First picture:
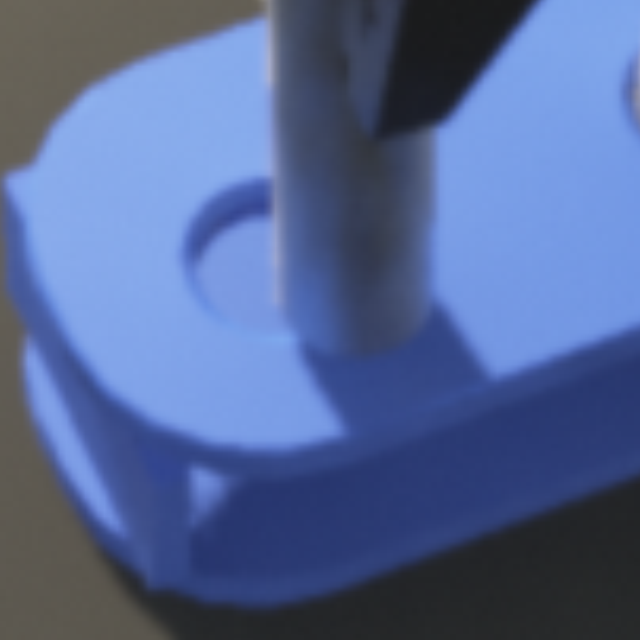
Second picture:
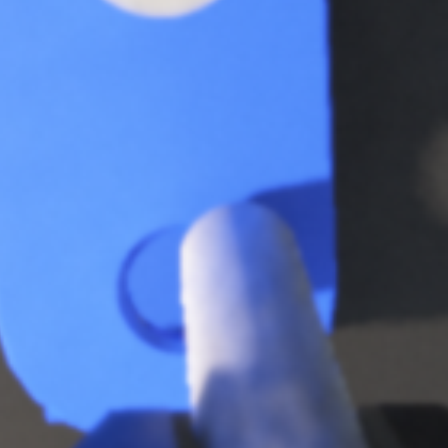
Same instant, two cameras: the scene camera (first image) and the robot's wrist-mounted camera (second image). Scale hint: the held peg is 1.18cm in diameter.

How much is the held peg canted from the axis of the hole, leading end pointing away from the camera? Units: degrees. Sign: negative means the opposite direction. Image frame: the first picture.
1

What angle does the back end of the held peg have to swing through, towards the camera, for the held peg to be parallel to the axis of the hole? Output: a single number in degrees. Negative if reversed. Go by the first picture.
-1

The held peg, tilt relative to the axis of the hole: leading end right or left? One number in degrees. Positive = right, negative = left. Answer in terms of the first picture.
3

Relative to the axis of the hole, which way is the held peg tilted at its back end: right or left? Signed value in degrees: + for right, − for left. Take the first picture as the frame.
-3

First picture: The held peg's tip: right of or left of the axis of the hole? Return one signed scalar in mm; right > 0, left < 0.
5.9

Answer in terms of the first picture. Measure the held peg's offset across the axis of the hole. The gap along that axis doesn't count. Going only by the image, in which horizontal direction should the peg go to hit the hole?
Leftward

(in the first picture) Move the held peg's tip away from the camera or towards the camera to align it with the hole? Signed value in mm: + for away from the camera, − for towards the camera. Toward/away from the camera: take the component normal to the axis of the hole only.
3.3

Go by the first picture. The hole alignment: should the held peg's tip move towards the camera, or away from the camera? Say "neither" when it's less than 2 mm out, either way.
Away
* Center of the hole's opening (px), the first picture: (277, 257)
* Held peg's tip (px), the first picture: (354, 288)
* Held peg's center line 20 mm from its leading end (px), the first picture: (353, 142)
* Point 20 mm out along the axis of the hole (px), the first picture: (289, 110)
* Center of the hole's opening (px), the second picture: (184, 290)
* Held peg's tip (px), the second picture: (239, 258)
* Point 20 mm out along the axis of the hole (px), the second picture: (193, 358)
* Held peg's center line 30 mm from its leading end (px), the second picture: (265, 385)
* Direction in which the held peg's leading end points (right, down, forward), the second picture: [0.01, -0.48, 0.88]
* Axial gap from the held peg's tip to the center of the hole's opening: 2.3 mm
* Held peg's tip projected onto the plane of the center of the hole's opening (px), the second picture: (237, 252)
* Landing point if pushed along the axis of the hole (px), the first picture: (352, 304)
